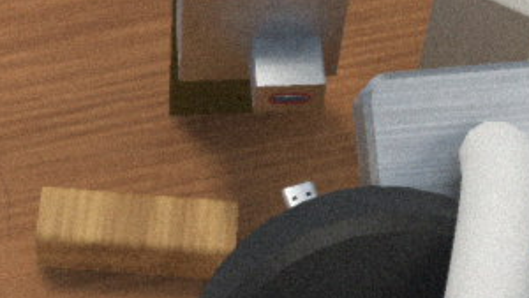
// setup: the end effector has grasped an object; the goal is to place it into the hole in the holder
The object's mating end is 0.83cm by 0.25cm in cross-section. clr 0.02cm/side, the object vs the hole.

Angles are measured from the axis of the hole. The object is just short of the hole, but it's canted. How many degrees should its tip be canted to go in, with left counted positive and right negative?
-14°
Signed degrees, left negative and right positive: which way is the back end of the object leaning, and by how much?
+14°
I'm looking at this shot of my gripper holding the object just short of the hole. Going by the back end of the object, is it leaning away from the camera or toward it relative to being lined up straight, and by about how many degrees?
Away from the camera, 7°
